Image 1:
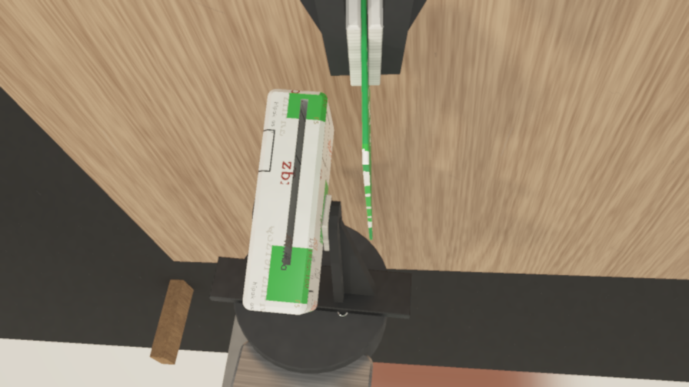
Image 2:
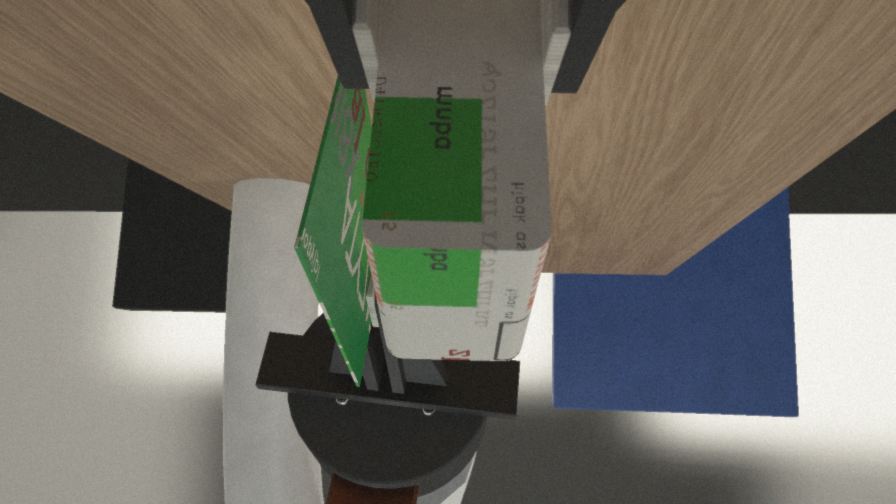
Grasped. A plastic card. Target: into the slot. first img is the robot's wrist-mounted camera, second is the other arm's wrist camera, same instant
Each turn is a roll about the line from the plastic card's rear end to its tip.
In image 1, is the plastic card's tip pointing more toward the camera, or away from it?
away
